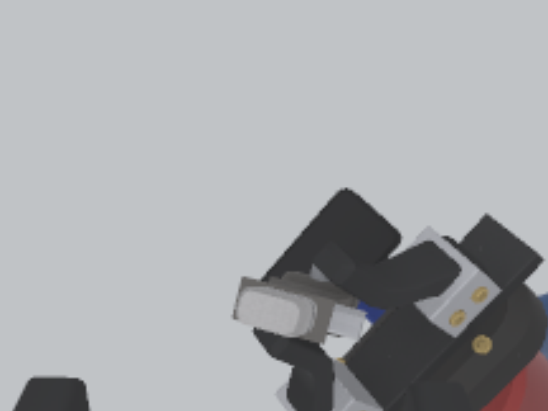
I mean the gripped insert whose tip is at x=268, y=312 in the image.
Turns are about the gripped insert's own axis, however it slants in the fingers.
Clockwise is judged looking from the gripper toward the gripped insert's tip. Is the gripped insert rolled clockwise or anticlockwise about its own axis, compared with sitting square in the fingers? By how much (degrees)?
27° clockwise
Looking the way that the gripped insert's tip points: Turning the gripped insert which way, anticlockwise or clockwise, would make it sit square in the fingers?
Anticlockwise
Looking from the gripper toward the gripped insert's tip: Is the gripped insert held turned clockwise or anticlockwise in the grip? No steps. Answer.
Clockwise
